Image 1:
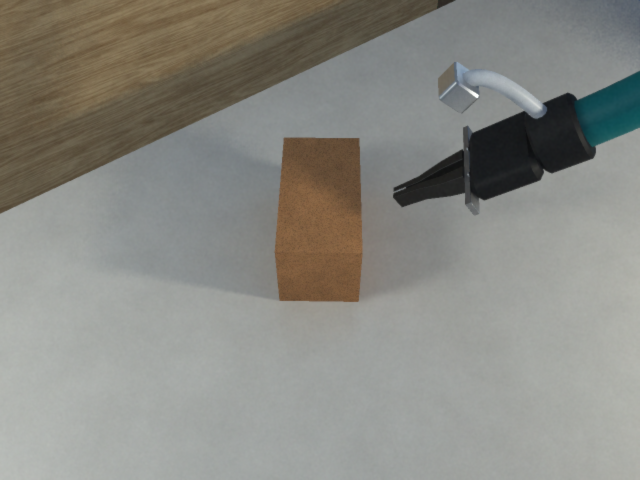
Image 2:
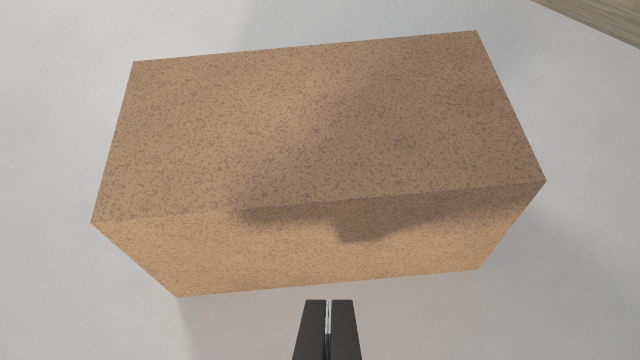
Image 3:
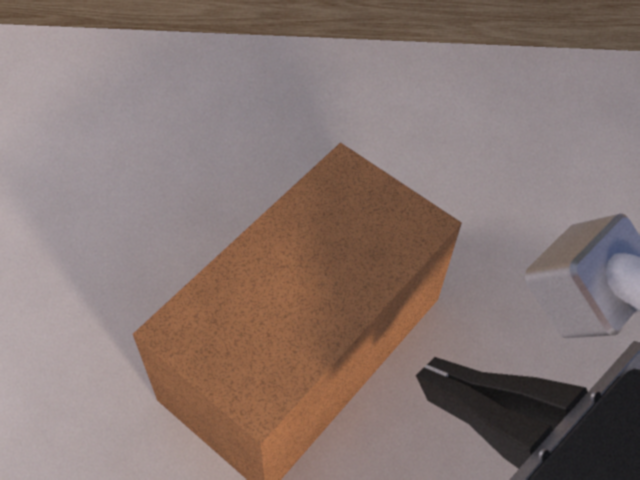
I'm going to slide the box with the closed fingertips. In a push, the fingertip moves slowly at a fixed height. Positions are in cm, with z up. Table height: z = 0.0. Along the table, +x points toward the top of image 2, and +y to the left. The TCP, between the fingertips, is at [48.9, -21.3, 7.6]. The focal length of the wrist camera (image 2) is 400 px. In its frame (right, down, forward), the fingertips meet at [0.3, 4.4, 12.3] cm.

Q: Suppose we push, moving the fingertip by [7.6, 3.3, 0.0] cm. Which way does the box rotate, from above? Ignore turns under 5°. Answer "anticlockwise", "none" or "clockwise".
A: clockwise

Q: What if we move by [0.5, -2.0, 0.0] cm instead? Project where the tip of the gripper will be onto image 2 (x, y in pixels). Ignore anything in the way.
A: [394, 304]
